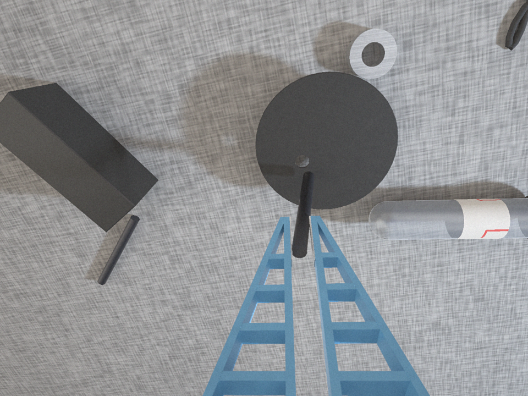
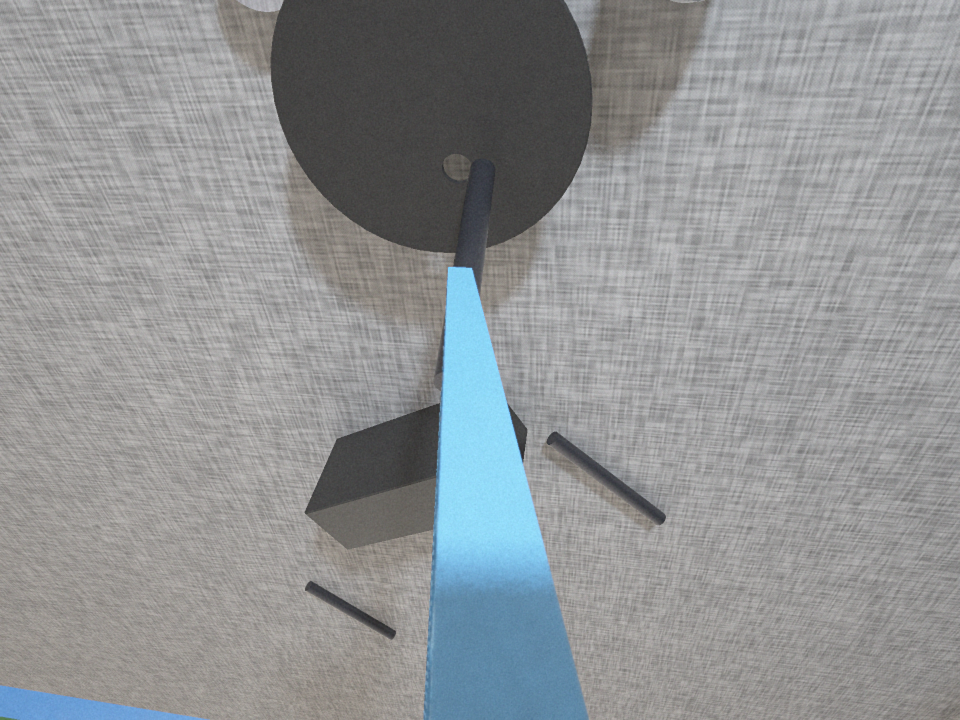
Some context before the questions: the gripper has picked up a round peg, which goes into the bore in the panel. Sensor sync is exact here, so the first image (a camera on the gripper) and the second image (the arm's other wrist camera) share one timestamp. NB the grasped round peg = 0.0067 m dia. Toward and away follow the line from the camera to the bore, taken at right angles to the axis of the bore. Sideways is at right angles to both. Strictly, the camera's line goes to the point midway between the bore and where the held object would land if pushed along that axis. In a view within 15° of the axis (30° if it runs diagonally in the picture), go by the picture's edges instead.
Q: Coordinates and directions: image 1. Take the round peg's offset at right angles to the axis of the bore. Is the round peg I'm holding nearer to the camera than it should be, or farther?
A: It's farther than it should be.
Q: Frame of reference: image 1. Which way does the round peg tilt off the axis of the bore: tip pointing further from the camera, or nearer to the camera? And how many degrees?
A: Nearer, 3.8 degrees
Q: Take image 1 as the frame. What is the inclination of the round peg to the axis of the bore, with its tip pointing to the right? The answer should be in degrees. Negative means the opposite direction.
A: 7.7
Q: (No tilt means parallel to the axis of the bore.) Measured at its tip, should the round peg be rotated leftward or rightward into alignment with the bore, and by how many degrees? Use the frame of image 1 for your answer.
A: Leftward, 7.7°
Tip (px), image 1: (308, 176)
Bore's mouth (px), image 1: (302, 161)
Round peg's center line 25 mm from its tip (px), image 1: (306, 197)
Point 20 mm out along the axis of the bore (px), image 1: (304, 173)
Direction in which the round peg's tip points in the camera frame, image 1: [0.17, -0.50, 0.85]
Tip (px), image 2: (482, 170)
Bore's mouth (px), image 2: (457, 169)
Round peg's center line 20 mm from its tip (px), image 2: (475, 216)
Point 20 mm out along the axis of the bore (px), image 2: (442, 203)
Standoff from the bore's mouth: 0.0054 m
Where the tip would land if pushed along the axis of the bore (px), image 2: (485, 161)
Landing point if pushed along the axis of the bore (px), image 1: (308, 173)
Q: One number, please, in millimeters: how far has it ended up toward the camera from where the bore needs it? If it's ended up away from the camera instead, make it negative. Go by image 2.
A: +5.3 mm
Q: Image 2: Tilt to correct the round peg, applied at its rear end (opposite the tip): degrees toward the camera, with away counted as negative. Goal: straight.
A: 5.5°
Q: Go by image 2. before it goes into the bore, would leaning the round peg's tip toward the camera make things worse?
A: yes
